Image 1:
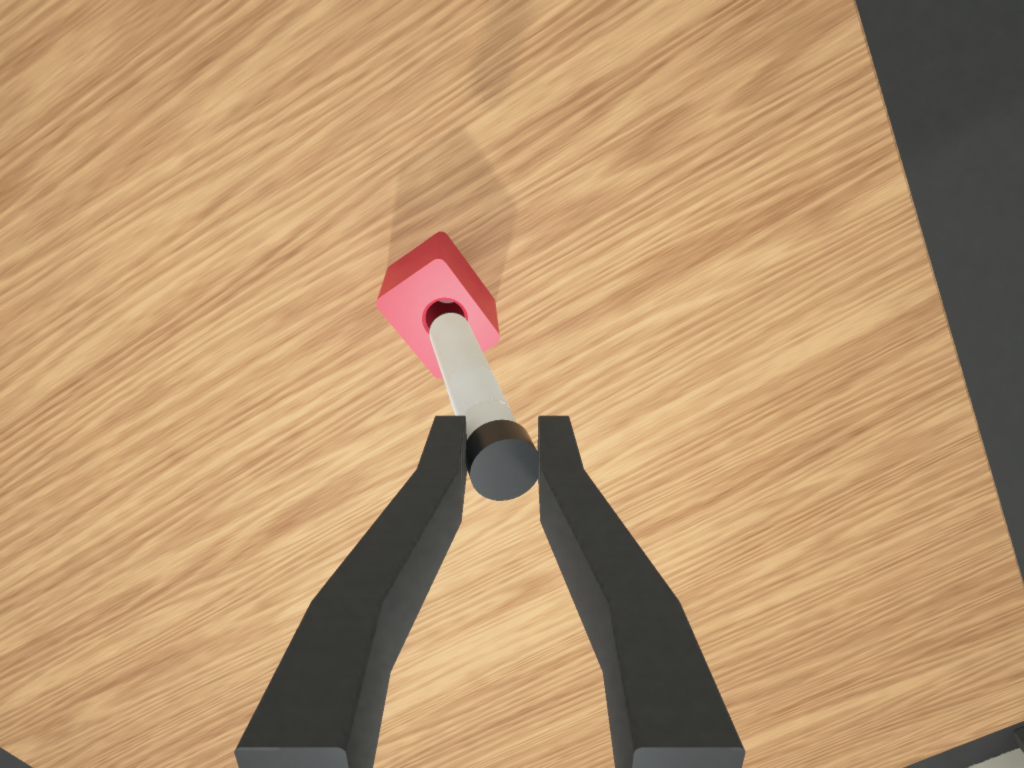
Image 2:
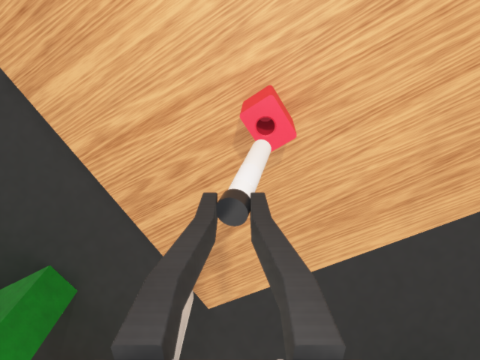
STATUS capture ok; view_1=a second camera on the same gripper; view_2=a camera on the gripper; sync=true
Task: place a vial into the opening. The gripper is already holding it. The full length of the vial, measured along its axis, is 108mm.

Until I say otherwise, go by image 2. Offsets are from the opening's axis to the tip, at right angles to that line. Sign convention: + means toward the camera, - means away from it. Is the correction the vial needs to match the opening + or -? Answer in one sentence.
The correction is +.
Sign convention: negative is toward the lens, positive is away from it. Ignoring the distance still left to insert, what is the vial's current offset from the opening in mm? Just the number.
8.6
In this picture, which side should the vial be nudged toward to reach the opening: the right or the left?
It should be nudged toward the right.
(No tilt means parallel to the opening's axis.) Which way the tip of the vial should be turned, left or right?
It should be turned to the left.
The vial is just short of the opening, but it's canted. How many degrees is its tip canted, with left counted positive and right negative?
-9.6°
